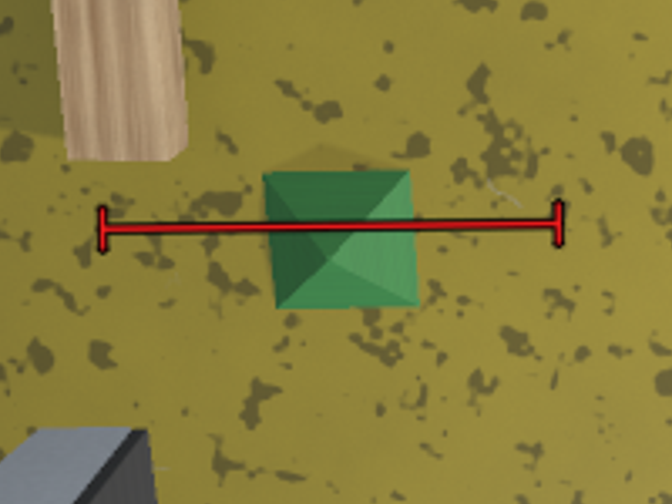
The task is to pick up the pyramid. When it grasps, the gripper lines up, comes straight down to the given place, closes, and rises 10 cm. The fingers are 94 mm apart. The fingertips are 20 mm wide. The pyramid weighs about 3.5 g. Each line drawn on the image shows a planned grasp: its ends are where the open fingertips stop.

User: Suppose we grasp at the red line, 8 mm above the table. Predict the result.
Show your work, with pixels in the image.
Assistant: Open fingertips: (102, 229) and (558, 223)
Way in: clear.
The fingers overlap it by 4 mm from their tips.
They meet a corner or a slope.
That's too steep for friction to hold.
Answer: It slips out of the fingers as they lift.
